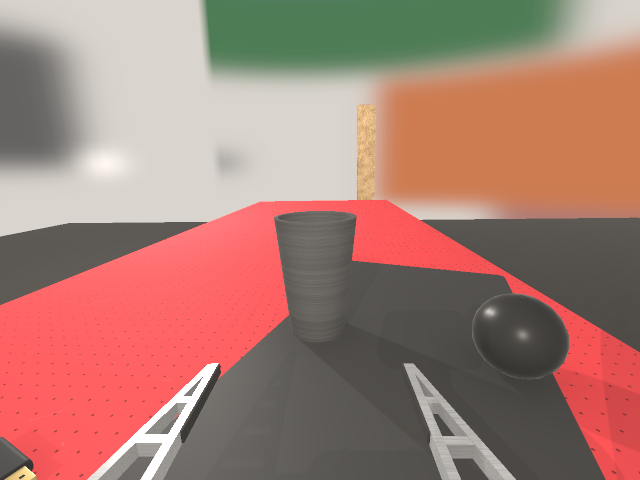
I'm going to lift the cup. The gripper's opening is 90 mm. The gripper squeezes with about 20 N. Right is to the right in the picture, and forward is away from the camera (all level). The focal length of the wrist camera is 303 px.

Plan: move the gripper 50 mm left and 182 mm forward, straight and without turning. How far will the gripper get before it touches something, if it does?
About 114 mm
